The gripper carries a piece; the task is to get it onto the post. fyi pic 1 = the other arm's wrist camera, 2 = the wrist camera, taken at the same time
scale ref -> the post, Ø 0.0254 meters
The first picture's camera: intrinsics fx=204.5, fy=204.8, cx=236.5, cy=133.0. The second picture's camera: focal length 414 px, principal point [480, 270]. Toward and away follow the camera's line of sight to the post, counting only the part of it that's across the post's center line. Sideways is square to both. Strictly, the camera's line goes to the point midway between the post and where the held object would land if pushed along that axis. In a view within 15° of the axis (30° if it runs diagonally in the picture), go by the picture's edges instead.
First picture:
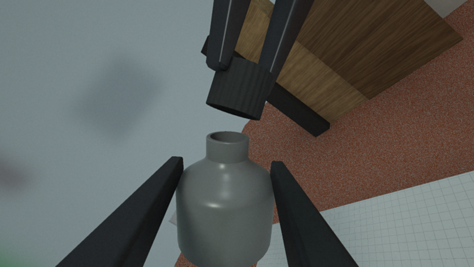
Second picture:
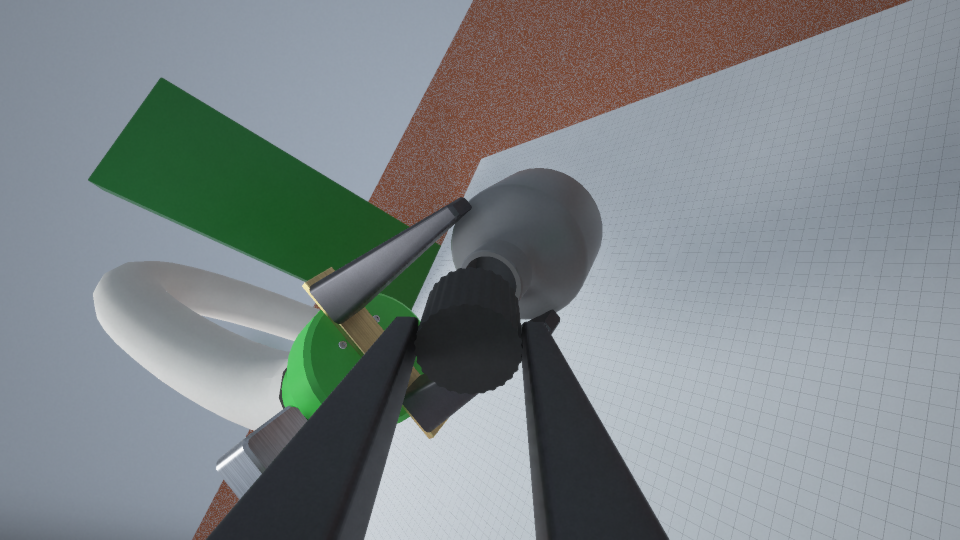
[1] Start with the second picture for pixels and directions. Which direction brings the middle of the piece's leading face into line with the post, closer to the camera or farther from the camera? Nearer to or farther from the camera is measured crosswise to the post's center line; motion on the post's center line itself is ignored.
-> Closer
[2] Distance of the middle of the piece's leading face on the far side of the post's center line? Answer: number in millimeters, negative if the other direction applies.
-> 3
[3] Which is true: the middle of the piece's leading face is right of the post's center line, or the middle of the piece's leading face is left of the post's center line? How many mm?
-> Right, 2 mm
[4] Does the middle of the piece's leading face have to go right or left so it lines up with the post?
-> Left
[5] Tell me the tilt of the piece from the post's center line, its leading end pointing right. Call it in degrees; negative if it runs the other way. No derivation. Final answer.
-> -17.1
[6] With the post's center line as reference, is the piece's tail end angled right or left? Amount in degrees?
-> Right, 17.1°
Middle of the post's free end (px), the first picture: [227, 136]
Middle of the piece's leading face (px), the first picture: [232, 112]
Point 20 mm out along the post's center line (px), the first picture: [229, 102]
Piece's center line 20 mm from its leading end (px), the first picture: [243, 77]
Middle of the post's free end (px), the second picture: [489, 282]
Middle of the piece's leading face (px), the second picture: [473, 308]
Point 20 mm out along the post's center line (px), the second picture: [466, 307]
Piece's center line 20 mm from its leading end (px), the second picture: [469, 342]
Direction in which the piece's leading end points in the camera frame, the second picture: [0.04, -0.42, 0.91]
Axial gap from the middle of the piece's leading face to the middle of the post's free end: 15 mm
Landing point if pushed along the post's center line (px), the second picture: [489, 290]
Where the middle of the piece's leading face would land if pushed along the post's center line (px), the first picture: [231, 137]
